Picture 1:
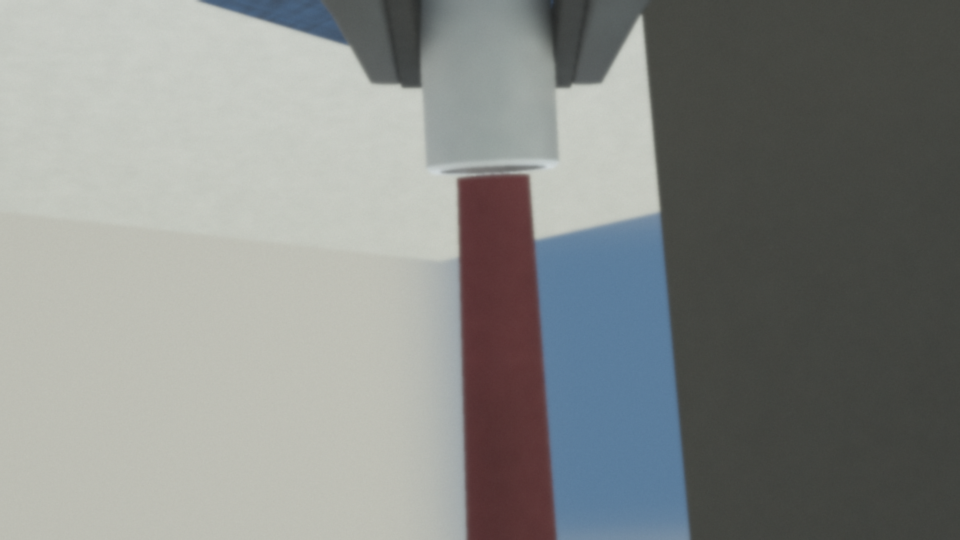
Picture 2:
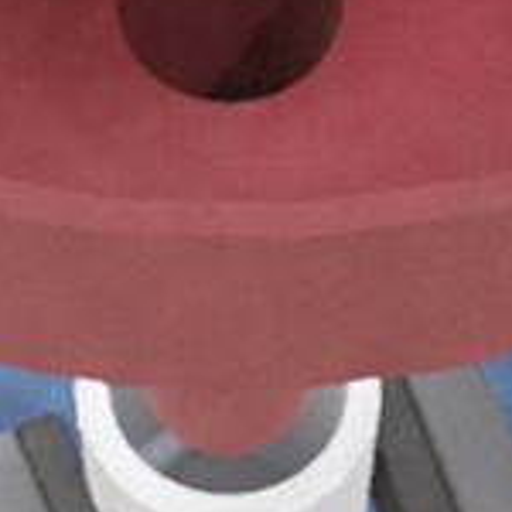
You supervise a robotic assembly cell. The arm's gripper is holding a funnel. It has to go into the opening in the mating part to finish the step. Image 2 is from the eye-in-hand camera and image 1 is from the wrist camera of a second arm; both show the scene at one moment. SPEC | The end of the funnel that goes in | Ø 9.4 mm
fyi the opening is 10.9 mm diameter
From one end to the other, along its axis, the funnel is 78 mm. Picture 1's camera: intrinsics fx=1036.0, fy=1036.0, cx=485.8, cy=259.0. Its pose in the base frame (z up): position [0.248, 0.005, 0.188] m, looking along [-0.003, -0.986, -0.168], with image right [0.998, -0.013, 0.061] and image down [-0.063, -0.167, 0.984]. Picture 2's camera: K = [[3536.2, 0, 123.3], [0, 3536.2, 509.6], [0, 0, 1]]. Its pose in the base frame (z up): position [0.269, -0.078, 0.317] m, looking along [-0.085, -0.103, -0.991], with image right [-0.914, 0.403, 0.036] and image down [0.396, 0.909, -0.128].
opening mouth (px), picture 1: (492, 169)
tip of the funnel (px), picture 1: (493, 176)
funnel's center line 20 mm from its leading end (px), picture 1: (503, 372)
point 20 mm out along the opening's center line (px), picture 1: (502, 365)
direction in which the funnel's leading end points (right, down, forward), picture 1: [-0.05, -1.00, -0.02]
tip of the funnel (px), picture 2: (228, 374)
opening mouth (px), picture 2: (228, 380)
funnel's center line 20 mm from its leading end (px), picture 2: (228, 203)
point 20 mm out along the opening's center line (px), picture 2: (228, 210)
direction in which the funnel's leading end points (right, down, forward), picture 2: [0.03, 0.30, 0.95]
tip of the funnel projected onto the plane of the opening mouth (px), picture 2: (228, 380)
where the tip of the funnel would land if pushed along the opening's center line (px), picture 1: (492, 169)
